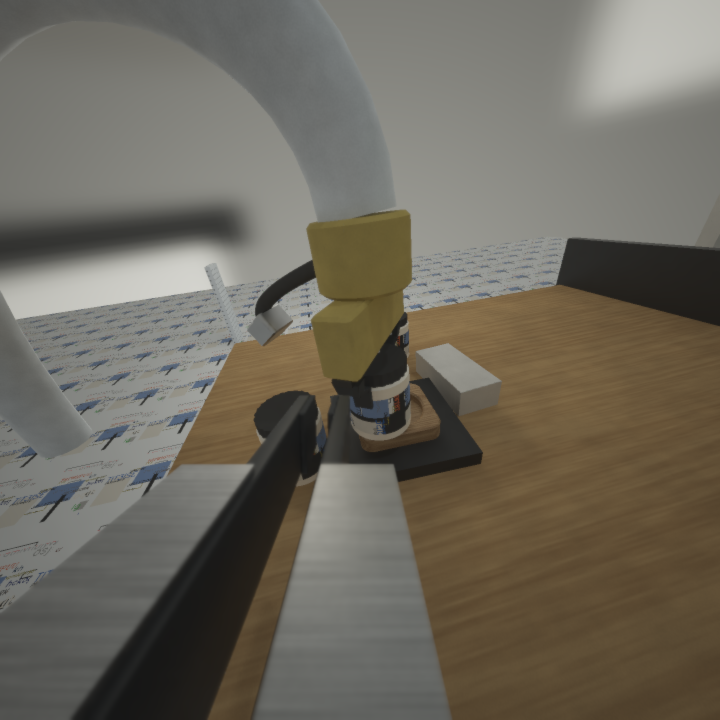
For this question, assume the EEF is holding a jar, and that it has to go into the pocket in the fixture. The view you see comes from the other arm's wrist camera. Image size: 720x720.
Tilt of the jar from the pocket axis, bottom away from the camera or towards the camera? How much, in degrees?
0°
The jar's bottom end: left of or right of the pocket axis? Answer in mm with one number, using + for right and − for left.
-15.4
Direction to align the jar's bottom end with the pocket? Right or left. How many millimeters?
Right, 15.4 mm
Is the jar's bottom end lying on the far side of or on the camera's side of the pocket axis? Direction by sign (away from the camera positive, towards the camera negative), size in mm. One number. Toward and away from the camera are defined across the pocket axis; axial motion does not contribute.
-23.7
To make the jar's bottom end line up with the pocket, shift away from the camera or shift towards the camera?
Away
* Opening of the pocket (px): (394, 406)
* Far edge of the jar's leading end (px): (380, 401)
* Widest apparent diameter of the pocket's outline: 57 px
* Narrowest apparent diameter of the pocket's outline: 37 px
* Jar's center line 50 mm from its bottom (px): (376, 380)
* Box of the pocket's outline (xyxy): [366, 389, 422, 426]
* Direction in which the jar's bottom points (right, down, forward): [0.13, 0.86, 0.50]
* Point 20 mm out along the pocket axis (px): (393, 392)
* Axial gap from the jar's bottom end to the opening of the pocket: 4.5 mm
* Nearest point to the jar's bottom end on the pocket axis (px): (393, 403)
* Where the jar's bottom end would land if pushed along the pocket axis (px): (381, 422)
